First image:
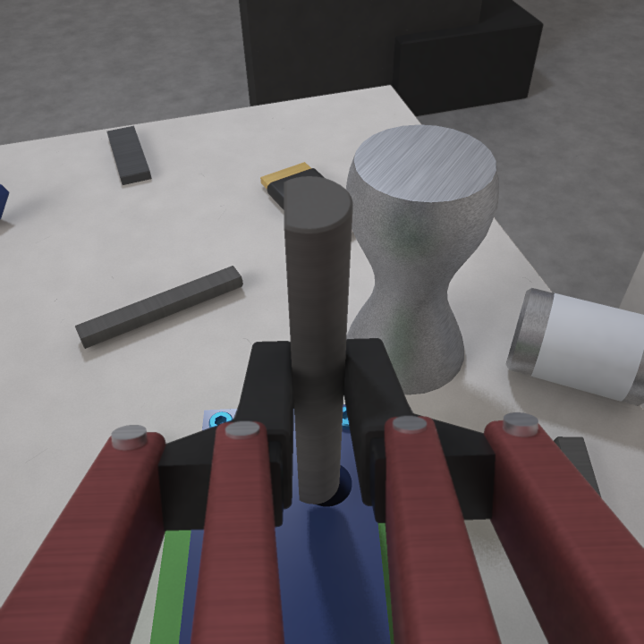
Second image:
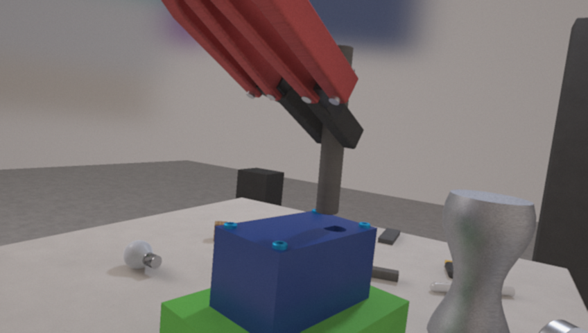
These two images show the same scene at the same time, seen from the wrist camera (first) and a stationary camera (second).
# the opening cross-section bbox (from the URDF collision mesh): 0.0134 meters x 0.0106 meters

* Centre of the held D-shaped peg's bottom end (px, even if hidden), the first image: (313, 480)
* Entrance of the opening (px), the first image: (326, 483)
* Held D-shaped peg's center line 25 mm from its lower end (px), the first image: (312, 428)
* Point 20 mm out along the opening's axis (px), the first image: (325, 441)
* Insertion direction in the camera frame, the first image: [0.02, 0.70, 0.72]
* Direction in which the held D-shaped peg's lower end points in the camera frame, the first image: [0.00, 0.66, 0.75]
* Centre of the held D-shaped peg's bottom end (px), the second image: (326, 211)
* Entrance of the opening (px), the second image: (334, 228)
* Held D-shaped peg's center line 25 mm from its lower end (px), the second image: (330, 167)
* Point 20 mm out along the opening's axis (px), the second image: (338, 193)
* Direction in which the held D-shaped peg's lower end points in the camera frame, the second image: [-0.07, 0.98, 0.17]
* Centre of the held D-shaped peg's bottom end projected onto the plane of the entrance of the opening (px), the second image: (324, 228)
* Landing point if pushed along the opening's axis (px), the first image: (314, 498)
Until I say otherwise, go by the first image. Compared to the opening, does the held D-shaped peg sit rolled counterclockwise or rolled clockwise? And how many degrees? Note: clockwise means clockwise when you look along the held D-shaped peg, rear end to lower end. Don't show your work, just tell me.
0 deg
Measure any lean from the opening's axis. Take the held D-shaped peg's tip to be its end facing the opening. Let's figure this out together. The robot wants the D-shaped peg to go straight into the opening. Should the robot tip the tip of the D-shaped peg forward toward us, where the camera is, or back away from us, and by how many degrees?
Forward toward us, 3 degrees.
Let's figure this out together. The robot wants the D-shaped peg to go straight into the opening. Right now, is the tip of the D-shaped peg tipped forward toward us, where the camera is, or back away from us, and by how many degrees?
Back away from us, 3 degrees.
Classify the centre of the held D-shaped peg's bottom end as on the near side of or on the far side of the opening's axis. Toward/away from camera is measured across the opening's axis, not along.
Near side
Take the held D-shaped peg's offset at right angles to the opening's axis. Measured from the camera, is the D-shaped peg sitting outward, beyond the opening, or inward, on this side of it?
Inward
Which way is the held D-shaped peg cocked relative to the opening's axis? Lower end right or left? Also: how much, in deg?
1 deg left
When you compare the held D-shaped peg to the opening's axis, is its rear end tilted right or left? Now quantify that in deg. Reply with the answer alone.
1 deg right
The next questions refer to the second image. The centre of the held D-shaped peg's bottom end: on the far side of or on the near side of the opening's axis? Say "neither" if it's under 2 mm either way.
neither
